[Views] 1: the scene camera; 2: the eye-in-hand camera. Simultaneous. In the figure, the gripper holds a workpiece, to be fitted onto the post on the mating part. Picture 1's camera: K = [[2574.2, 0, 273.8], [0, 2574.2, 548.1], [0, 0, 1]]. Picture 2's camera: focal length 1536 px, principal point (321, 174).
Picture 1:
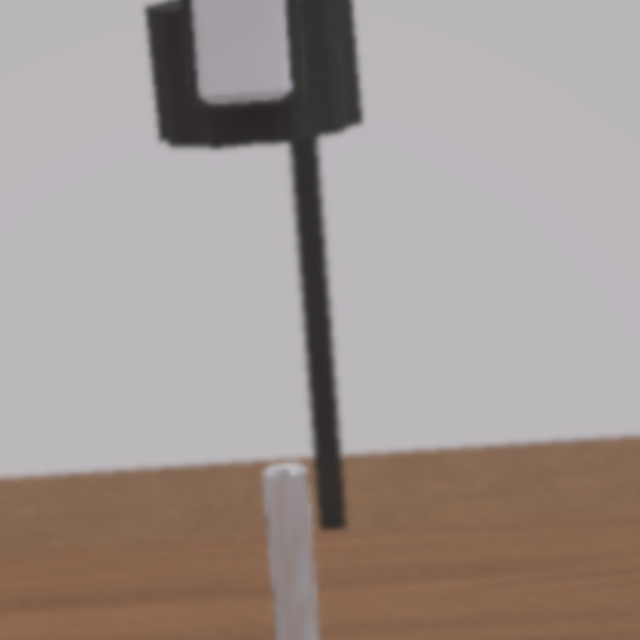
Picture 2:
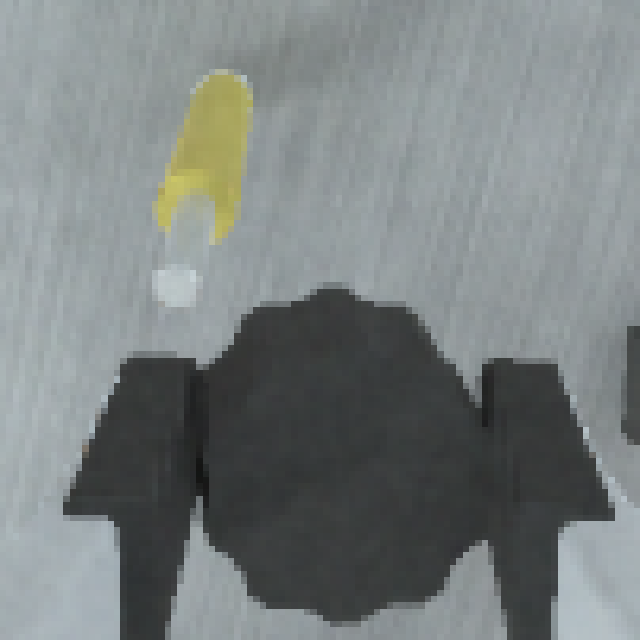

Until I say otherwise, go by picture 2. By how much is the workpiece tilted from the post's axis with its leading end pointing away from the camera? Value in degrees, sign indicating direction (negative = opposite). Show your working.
If it were straight, the workpiece would be seen about 22° from end-on
It's seen about 23° from end-on
Its rear end leans 23 - 22 = 1° further from the camera, so its leading end points nearer to the camera
Final answer: -1
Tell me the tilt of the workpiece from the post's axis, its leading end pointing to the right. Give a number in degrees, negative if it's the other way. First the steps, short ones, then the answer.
Leading end at (328, 414)
10 mm back along its center line: (340, 455)
If it were straight, that would be at (330, 454)
The difference has a component of 9.8 px to the right
At about 10.88 px/mm, that's 9.8 / 10.88 = 0.9 mm
Its rear end leans asin(0.9 / 10) = 5° that way, so its leading end points to the left
Final answer: -5
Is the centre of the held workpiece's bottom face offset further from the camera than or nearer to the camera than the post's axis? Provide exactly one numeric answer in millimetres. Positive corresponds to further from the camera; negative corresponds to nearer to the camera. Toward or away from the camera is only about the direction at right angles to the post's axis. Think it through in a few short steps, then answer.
Picture 2: leading end at (328, 414), post at (176, 289)
Picture 1: leading end at (260, 131), post at (284, 466)
Let g be the gap along the axis, d the offset away from picture 2's camera, and s the offset to the right in picture 2
s ≈ 18.0 mm
In picture 2 it looks 8.5 mm out along the axis: 0.3 g + 0.94 d - 0.14 s = 8.5
In picture 1 it looks 43.7 mm out along the axis: 0.98 g + 0.03 d - 0.17 s = 43.7
Solving: g = 47.8 mm, d = -3.5 mm
Final answer: -3.5
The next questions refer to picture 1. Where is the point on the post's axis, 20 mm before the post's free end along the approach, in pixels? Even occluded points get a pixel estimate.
(273, 325)
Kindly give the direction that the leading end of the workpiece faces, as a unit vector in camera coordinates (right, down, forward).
[0.10, 0.95, 0.29]
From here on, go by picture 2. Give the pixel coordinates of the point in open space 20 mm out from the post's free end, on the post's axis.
(164, 340)
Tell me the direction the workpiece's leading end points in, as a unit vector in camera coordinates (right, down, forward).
[-0.11, -0.23, 0.97]
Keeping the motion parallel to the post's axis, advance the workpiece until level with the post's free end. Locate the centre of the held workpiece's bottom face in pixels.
(319, 276)
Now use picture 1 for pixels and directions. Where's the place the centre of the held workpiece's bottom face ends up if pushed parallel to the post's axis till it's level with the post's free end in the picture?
(289, 490)
